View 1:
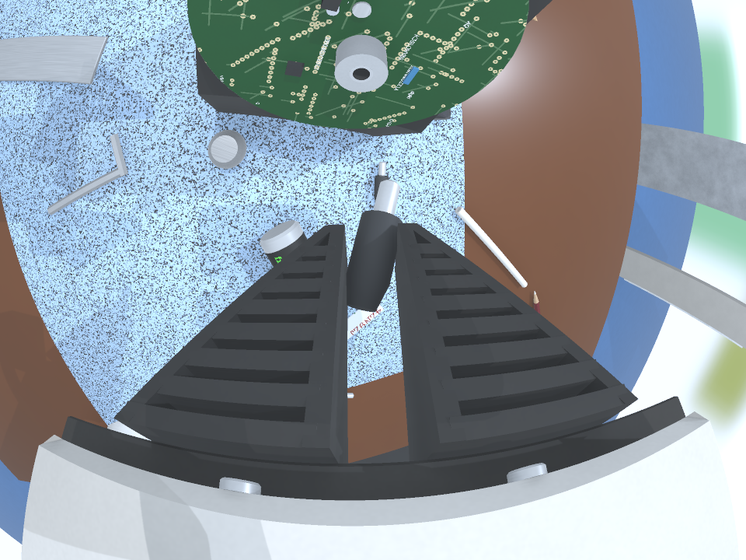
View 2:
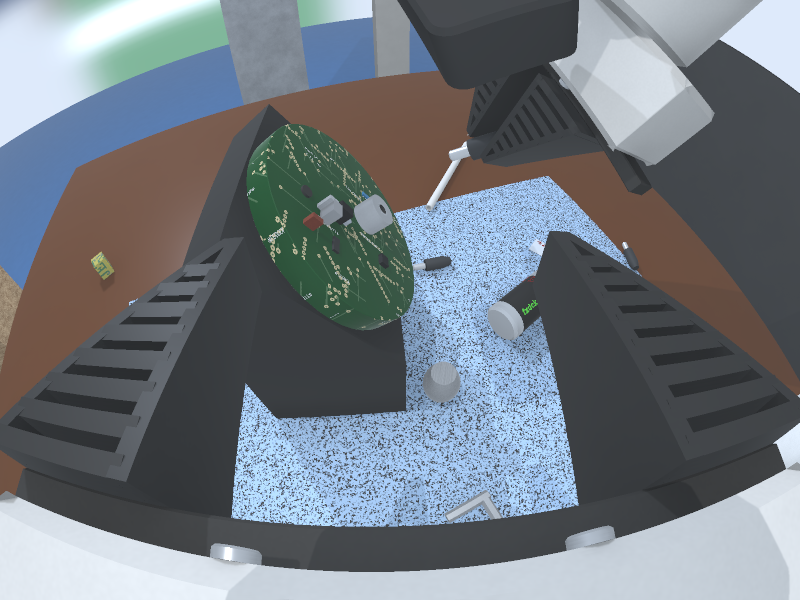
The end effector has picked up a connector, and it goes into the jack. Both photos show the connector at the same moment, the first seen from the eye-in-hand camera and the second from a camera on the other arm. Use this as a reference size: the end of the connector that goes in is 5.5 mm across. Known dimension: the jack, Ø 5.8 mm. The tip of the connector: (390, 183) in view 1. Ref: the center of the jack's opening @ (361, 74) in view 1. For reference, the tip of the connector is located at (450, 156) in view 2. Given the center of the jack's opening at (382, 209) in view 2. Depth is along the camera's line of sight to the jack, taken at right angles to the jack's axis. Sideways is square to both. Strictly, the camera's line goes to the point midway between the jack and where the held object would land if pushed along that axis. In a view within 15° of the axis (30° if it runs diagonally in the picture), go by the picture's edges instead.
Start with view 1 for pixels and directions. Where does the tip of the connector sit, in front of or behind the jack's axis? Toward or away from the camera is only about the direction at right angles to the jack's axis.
Behind
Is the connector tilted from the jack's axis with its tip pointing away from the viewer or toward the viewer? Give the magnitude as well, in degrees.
1° away
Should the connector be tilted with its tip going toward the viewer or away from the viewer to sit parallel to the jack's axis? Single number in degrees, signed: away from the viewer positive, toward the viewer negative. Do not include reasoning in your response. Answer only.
-1
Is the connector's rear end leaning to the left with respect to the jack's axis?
Yes
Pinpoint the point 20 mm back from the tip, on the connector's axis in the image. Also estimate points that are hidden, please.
(374, 253)
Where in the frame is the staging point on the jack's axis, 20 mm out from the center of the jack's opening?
(361, 115)
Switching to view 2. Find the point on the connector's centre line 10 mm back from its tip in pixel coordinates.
(468, 150)
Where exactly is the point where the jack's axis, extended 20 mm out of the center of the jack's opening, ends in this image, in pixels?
(414, 190)
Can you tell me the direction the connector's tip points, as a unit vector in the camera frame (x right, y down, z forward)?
[-0.86, 0.16, 0.48]
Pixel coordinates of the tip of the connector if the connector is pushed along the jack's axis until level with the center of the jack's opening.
(379, 198)
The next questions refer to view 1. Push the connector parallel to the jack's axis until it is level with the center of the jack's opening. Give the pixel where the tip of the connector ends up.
(383, 75)
